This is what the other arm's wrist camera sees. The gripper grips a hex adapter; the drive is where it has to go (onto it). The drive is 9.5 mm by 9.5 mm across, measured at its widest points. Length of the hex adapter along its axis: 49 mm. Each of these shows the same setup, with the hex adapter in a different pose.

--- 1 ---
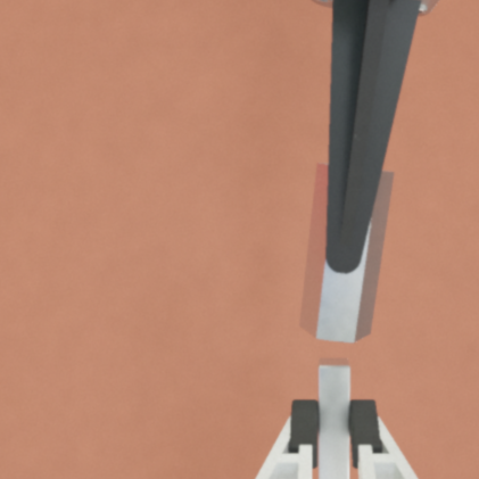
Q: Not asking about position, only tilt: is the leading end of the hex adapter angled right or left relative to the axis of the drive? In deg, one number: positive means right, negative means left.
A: -6.7

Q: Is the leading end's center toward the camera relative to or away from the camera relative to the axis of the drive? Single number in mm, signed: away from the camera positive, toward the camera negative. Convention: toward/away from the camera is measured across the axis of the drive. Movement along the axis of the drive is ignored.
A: +2.9

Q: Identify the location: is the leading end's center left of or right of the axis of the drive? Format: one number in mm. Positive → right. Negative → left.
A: +0.2

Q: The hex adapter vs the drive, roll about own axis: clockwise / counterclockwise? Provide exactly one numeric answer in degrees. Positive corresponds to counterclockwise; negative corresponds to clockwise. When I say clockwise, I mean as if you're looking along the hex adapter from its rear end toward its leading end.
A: -0.7
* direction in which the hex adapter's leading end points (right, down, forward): [-0.11, 0.96, 0.26]

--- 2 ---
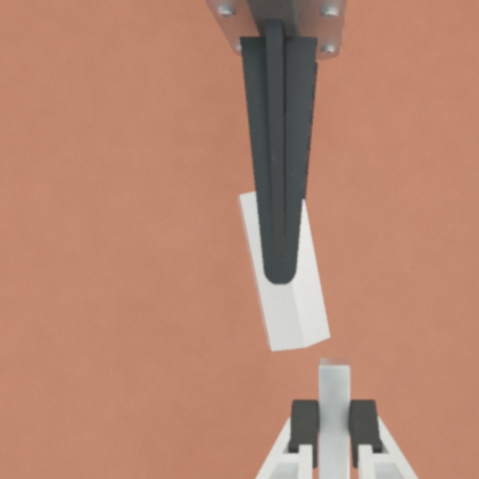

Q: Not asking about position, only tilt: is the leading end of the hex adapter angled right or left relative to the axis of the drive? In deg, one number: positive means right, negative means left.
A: +10.6

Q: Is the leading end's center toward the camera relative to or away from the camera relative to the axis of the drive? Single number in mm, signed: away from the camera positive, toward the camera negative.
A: +12.6

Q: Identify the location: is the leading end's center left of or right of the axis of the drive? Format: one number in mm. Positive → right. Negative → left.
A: -11.2

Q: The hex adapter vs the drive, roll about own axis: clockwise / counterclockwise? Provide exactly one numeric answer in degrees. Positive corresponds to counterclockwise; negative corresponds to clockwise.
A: -16.8
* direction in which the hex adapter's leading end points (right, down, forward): [0.18, 0.97, 0.14]

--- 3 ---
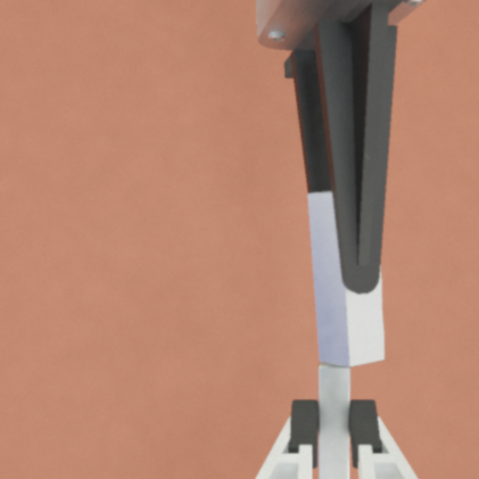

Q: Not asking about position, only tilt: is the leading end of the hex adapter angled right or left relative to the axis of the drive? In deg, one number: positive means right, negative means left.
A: +3.7

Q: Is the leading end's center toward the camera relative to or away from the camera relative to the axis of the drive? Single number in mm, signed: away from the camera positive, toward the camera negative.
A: +0.8

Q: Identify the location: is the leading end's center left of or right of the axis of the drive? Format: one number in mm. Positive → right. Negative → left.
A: +5.7

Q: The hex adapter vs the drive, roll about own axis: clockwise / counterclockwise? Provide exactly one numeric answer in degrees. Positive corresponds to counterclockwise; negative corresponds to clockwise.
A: +22.8
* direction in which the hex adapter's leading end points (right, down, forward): [0.07, 0.98, 0.21]

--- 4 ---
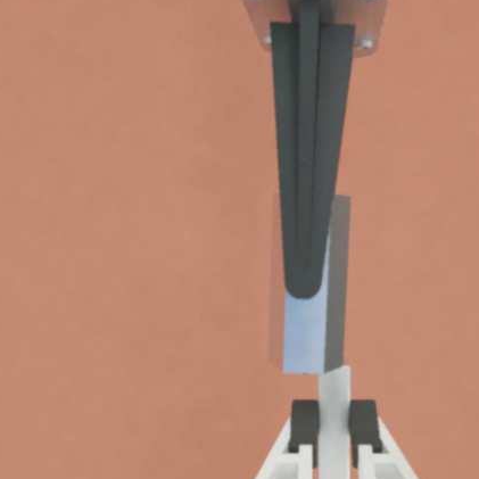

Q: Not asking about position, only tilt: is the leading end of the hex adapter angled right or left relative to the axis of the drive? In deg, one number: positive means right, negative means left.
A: -2.4

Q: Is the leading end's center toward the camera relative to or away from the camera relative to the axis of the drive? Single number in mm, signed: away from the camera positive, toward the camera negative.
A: -6.7

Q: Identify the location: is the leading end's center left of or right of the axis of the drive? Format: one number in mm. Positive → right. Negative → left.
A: -8.5

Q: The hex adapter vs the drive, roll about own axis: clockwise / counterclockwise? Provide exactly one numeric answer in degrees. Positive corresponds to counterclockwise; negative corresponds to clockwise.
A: -1.7
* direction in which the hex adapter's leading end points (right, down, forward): [-0.04, 0.99, 0.12]

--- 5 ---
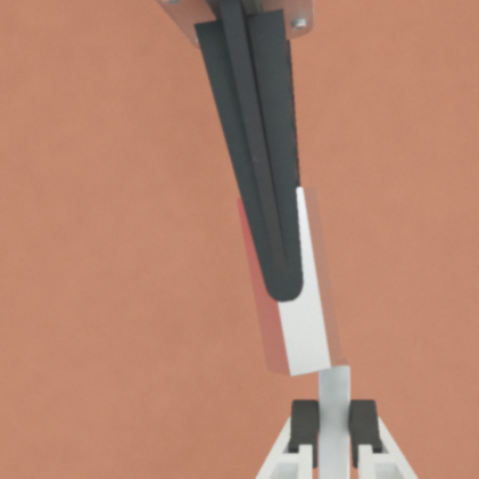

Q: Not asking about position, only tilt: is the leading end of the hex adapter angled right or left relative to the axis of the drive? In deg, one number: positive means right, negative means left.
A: +8.9

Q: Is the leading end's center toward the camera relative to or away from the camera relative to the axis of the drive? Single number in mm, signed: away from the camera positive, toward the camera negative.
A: -8.2

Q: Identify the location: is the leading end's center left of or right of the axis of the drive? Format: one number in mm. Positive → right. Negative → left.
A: -8.4

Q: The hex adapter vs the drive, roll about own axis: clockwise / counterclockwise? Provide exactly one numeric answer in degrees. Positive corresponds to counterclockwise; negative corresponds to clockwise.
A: +11.2
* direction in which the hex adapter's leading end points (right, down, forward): [0.15, 0.97, 0.17]
